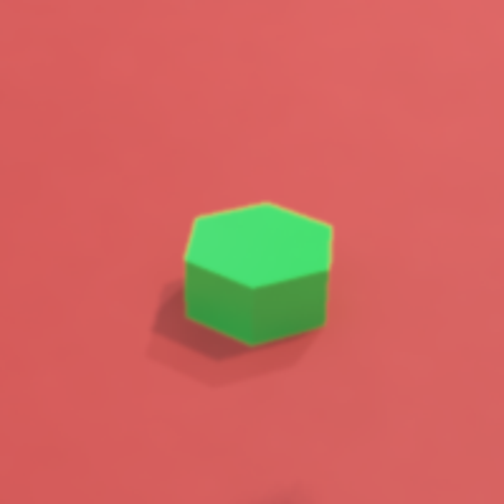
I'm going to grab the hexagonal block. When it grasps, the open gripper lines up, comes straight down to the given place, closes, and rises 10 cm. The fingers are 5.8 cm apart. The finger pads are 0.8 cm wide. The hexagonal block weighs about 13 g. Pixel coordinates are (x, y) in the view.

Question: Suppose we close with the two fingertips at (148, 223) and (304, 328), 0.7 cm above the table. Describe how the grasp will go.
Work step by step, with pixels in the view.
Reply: Way in: clear.
The fingers overlap it by 0.9 cm from their tips.
Width at the pads: 3.4 cm
Once gripped, the pads press on it about 10° from head-on.
Weight: about 13 g
Center of mass: (259, 271), 0.6 cm horizontally from the middle of where it's gripped
The pads can hold that.
Answer: It's held firmly, and lifts cleanly.
